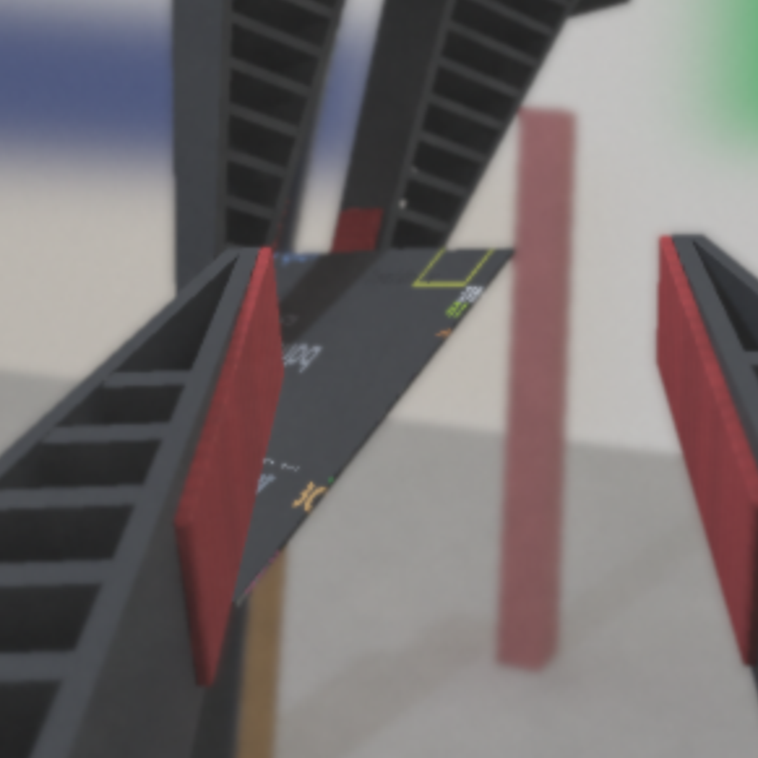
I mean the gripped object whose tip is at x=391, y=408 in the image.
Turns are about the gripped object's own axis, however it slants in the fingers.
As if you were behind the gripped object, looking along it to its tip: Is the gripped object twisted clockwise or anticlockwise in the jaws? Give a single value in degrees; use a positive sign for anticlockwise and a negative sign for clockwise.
31

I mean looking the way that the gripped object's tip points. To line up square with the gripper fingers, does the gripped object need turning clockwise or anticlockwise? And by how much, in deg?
clockwise, 31 degrees

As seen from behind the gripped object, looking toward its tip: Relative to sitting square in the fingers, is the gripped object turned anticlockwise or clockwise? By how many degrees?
anticlockwise, 31 degrees

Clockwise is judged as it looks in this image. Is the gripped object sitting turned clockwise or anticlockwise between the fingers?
clockwise

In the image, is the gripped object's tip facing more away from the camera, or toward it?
toward
